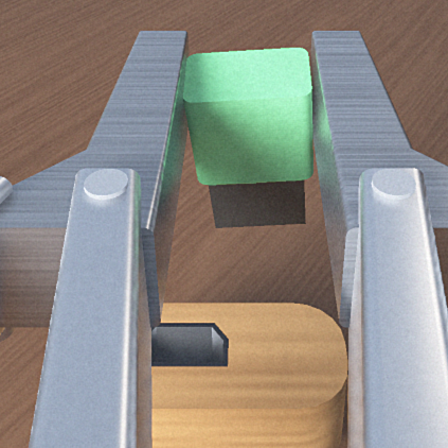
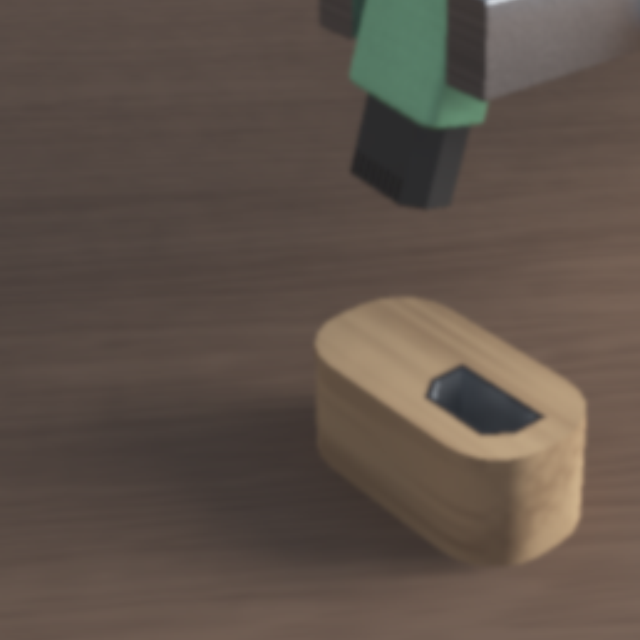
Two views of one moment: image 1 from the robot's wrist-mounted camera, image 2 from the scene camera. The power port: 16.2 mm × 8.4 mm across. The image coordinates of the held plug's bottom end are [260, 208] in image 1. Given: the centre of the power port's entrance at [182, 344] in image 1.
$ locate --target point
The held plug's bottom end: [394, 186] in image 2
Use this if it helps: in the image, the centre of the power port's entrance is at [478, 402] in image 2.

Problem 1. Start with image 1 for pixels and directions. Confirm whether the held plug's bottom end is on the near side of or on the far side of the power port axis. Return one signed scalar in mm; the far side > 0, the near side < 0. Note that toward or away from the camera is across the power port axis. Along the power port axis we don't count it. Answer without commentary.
2.7
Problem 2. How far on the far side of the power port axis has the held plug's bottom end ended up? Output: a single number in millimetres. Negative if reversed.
2.7
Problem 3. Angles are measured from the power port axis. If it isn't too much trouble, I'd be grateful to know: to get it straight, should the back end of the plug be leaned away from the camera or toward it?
Away
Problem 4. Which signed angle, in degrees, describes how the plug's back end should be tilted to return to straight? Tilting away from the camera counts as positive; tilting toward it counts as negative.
+12°
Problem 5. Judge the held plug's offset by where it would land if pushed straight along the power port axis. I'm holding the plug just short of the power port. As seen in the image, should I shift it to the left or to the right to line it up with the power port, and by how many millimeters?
To the left, 15.5 mm
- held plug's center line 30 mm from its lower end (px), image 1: [248, 86]
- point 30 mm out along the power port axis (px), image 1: [174, 226]
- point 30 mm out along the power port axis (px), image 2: [483, 225]
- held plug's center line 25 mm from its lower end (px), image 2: [432, 25]
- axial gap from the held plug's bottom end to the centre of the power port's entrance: 31.1 mm
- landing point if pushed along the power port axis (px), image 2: [393, 367]
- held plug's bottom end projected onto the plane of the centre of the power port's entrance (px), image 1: [259, 329]
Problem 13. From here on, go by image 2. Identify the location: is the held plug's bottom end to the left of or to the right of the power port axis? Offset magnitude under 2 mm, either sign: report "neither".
left
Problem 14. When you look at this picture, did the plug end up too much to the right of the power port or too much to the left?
left
